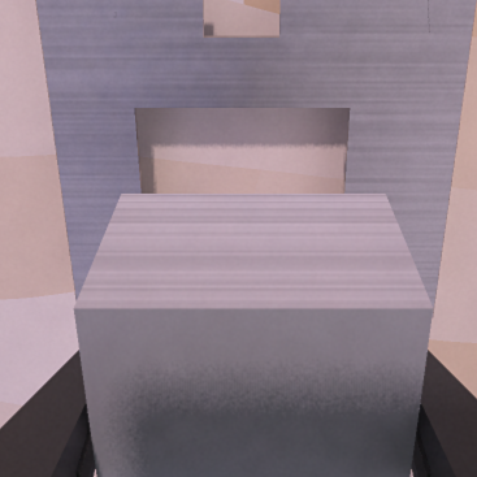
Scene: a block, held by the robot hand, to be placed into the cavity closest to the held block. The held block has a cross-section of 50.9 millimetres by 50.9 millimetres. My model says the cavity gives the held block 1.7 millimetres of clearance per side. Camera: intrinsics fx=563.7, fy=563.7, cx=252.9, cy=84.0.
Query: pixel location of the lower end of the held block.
(253, 299)

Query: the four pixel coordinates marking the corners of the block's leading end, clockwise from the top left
(121, 193), (385, 193), (367, 391), (139, 391)

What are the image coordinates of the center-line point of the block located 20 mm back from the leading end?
(253, 380)

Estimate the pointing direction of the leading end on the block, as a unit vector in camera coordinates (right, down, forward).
[0.00, -0.35, 0.94]

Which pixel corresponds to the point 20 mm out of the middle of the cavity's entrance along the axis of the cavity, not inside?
(241, 247)

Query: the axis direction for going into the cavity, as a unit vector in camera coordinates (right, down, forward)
[0.00, -0.35, 0.94]

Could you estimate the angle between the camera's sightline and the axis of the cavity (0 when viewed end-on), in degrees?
32°

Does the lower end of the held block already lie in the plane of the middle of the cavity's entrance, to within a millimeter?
No

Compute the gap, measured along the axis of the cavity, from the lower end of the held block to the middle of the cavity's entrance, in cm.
3.61 cm

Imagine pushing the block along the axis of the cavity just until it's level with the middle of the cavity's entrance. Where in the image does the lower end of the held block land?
(253, 205)

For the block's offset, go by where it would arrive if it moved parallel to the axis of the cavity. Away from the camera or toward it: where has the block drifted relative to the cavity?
Away from it

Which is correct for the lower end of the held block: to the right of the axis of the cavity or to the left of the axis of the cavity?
Right
